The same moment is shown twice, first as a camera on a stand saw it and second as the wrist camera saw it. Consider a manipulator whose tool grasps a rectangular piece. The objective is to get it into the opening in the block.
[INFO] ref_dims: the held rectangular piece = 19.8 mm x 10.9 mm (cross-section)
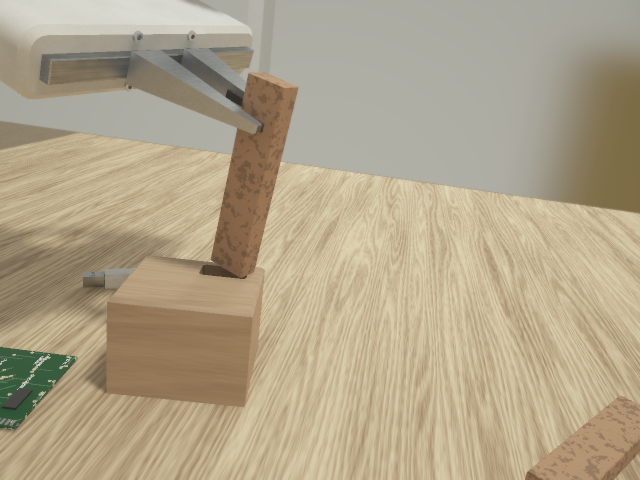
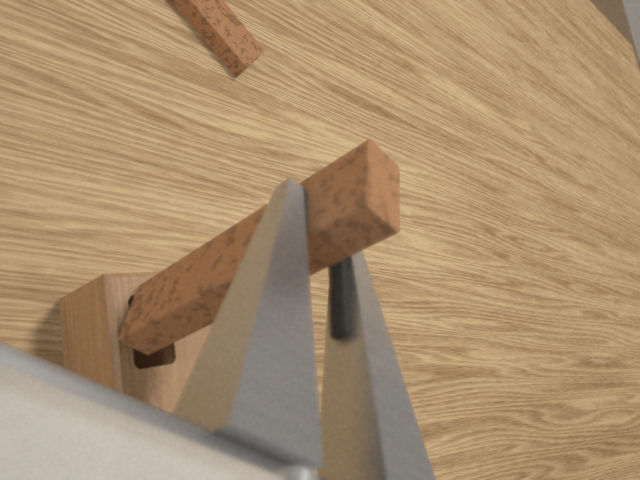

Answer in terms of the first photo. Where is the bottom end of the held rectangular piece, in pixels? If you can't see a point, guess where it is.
[232, 265]
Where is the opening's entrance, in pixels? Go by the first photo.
[224, 271]
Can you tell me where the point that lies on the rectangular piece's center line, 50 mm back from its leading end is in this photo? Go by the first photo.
[253, 171]
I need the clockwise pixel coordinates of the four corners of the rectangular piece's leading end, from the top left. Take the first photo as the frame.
[209, 259], [224, 253], [254, 271], [240, 278]
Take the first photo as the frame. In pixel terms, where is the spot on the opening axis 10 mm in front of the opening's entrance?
[225, 252]
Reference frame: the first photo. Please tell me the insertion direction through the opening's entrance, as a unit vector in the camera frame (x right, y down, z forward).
[-0.11, 0.95, 0.30]
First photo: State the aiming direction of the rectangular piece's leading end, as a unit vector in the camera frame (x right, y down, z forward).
[-0.25, 0.87, 0.42]
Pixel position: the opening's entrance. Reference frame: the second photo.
[152, 329]
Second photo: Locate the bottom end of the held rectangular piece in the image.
[144, 319]
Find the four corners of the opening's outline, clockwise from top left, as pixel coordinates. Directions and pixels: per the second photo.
[127, 295], [168, 292], [176, 363], [134, 370]
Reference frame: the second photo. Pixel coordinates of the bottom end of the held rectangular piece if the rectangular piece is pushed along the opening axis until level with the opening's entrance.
[141, 320]
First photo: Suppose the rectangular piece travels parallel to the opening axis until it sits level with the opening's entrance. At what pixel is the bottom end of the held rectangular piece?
[232, 269]
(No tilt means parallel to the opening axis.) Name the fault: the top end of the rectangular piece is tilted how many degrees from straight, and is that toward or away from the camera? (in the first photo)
9.0 degrees toward the camera
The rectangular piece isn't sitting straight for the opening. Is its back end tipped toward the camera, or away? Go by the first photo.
Toward
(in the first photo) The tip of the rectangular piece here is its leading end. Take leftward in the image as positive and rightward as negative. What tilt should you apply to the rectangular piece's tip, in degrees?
-7.0°
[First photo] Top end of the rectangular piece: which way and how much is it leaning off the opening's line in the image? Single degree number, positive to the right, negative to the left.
7.0°
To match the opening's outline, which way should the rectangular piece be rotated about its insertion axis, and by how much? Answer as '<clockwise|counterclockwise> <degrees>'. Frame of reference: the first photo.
counterclockwise 31.1
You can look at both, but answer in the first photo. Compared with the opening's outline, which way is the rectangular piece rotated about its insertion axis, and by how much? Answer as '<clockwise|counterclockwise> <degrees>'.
clockwise 31.1
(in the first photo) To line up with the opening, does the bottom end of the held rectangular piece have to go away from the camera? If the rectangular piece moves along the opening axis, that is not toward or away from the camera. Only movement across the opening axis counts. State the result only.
No
